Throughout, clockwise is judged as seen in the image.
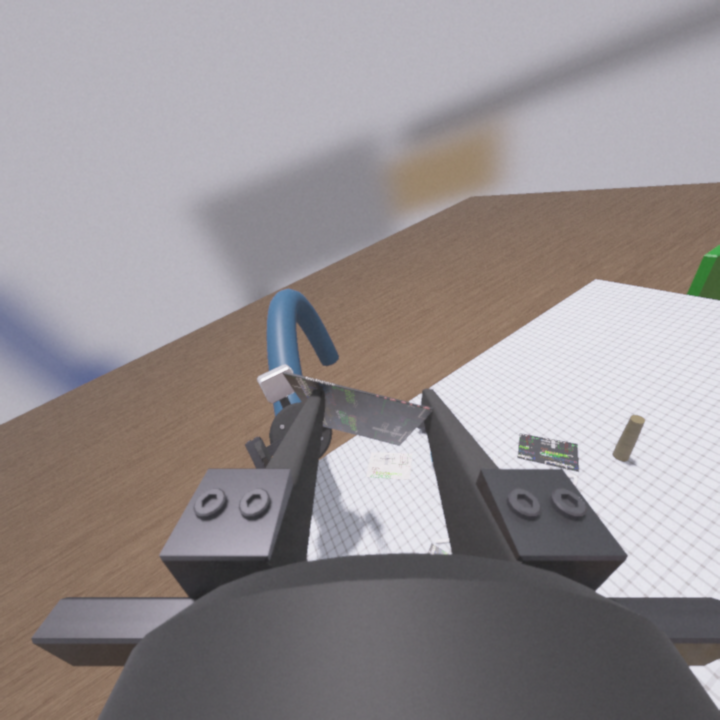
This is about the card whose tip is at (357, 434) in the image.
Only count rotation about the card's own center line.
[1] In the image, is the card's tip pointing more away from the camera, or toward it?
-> away
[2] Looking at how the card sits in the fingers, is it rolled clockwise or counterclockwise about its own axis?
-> clockwise
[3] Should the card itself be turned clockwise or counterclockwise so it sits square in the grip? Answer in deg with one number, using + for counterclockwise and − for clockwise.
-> 14
